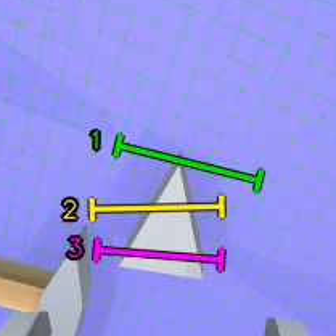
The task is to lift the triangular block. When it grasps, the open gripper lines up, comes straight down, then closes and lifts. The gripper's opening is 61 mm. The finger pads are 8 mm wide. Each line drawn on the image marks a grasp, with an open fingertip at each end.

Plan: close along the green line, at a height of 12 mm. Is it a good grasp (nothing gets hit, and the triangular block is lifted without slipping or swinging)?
Yes.
